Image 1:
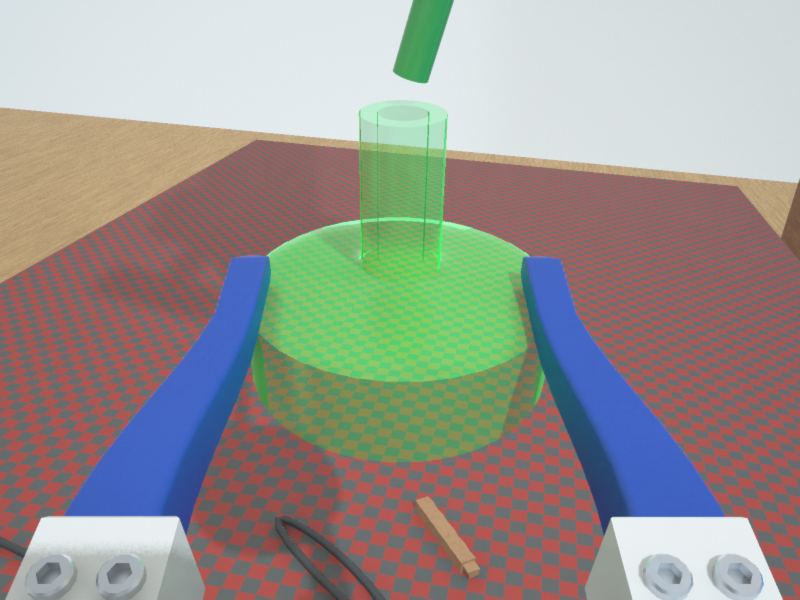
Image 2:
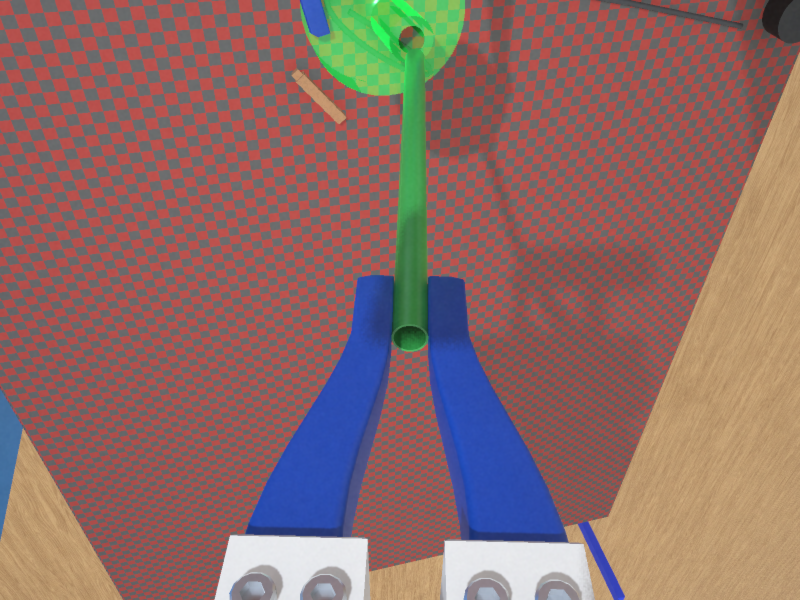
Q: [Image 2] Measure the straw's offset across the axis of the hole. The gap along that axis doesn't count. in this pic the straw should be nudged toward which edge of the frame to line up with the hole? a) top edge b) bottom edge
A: a

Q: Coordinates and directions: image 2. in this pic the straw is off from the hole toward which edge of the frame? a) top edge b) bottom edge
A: b

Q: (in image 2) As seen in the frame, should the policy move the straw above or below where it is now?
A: Above

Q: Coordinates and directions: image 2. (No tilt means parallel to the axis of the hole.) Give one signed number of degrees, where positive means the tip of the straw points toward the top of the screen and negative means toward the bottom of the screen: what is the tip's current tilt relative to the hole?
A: 3

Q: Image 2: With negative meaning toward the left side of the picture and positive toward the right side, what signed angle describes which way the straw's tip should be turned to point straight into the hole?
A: -16°

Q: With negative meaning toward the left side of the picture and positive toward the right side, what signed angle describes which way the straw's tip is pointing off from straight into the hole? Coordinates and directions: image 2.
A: +16°

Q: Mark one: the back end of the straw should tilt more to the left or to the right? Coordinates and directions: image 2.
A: right
